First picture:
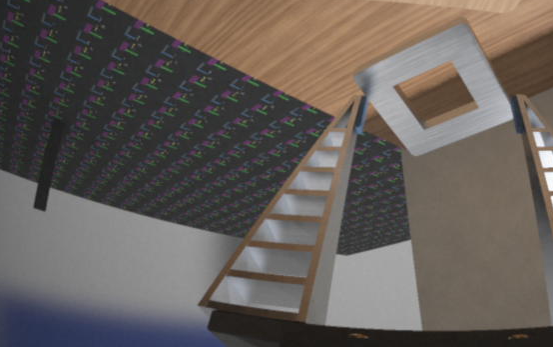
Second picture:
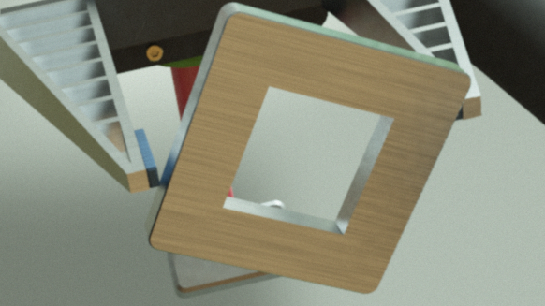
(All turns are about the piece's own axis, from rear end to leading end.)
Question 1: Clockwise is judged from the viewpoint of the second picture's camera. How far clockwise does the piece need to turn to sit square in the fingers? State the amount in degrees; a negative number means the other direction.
-28

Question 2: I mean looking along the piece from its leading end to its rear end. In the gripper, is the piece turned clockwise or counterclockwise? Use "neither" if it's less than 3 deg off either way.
Clockwise

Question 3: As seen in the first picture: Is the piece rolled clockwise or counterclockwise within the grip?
Counterclockwise

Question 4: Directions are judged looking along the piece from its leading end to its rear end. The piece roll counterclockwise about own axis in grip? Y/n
No
